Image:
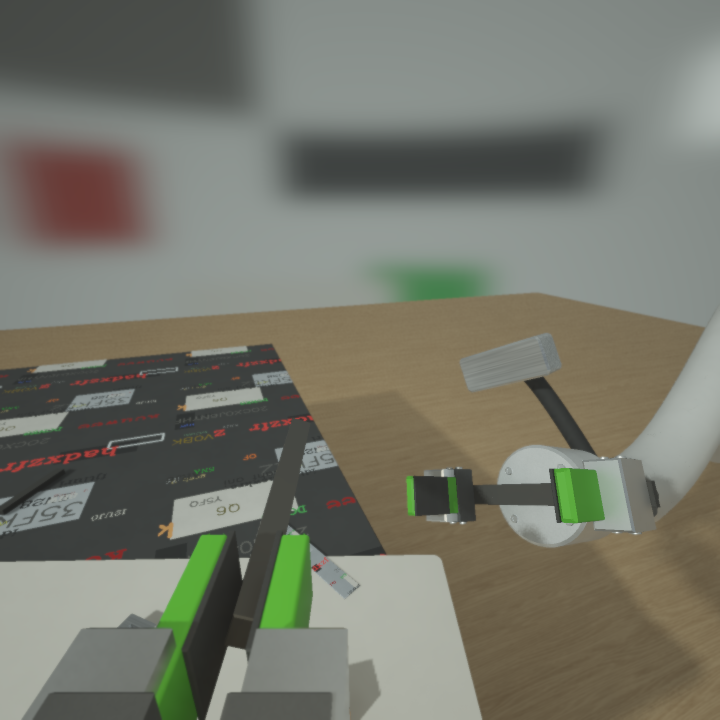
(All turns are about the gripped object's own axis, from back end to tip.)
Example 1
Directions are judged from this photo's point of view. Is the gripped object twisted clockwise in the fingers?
yes

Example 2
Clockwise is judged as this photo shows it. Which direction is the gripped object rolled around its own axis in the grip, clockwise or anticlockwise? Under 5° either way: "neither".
clockwise

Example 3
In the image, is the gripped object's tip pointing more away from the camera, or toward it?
away

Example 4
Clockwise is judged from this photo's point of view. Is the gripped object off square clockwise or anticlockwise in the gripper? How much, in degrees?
19° clockwise
